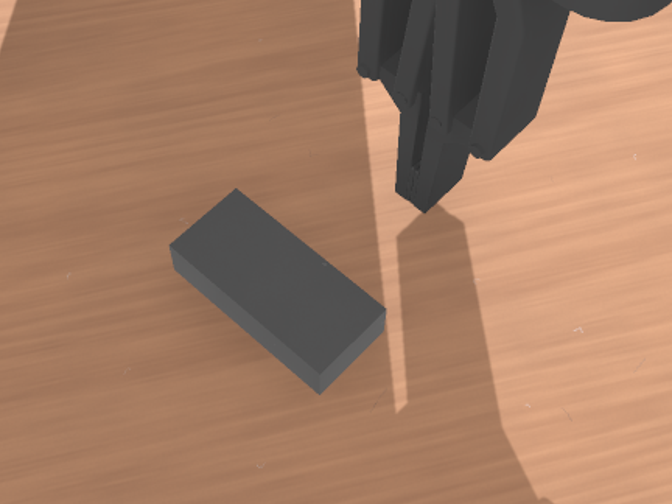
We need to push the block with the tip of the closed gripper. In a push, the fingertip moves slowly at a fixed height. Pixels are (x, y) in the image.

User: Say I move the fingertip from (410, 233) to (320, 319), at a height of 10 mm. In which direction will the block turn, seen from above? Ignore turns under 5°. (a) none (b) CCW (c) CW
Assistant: c
